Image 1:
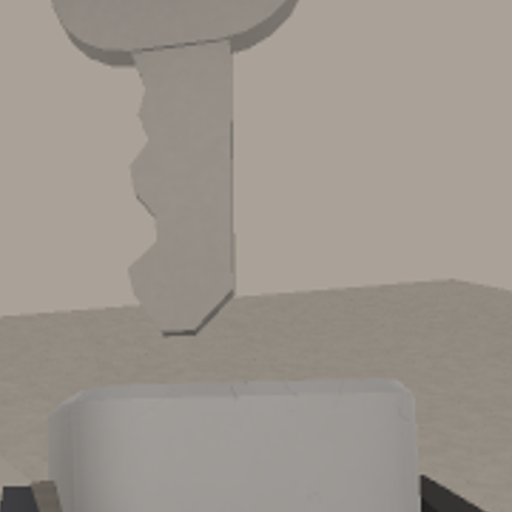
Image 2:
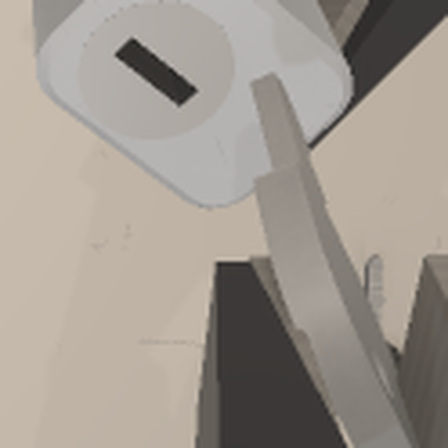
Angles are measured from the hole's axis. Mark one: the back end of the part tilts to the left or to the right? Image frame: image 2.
left
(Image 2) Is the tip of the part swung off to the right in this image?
Yes.
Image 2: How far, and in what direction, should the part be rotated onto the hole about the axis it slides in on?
21 degrees counterclockwise
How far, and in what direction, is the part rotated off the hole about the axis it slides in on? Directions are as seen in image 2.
21 degrees clockwise
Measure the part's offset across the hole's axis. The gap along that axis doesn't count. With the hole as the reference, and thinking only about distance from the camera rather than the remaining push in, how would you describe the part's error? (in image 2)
Further from the camera than the target
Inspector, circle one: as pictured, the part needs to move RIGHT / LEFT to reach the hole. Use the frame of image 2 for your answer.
Left
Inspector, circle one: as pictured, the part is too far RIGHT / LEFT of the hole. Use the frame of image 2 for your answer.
Right
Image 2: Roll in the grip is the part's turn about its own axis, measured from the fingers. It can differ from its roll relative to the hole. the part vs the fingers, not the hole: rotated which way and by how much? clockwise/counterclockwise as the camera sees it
counterclockwise, 29°
